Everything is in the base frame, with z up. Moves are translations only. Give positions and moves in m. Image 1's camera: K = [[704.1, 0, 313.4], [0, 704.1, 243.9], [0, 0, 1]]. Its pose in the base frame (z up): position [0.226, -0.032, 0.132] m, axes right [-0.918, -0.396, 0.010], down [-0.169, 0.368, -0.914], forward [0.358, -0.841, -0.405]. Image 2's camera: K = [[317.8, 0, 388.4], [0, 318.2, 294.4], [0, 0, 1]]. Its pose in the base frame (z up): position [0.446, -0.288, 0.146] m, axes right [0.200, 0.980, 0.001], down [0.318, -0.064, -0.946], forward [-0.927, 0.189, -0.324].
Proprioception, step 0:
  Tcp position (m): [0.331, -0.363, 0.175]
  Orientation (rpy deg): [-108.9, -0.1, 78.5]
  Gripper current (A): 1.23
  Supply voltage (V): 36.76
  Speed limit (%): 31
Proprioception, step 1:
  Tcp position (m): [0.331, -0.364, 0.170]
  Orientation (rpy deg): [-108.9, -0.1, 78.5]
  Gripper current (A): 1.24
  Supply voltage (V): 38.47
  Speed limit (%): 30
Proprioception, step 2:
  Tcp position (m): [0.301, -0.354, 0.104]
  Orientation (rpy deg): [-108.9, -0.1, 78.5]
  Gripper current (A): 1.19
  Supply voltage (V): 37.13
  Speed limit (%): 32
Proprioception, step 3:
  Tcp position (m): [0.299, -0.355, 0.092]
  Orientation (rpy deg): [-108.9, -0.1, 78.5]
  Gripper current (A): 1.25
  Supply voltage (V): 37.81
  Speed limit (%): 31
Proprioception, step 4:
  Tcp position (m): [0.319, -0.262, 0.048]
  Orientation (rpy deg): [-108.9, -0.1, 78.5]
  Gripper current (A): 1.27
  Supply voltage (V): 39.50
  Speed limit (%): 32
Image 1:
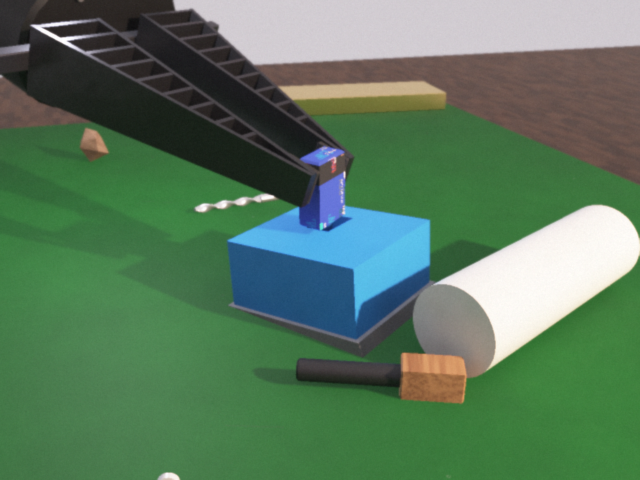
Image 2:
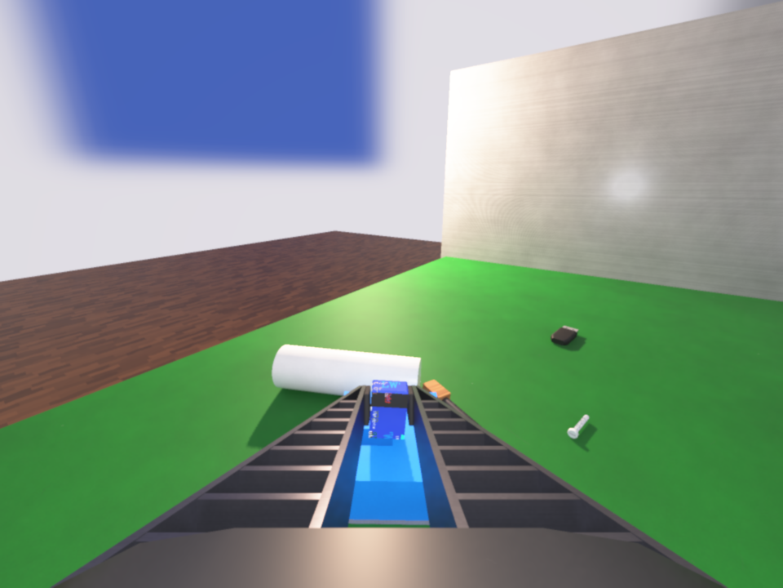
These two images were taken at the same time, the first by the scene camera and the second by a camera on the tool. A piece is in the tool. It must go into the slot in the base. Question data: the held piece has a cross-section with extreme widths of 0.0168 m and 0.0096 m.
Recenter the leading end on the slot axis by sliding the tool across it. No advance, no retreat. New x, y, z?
[0.318, -0.268, 0.048]
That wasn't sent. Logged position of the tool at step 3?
[0.299, -0.355, 0.092]
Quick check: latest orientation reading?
[-108.9, -0.1, 78.5]
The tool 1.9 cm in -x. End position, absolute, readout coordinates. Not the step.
[0.300, -0.262, 0.048]
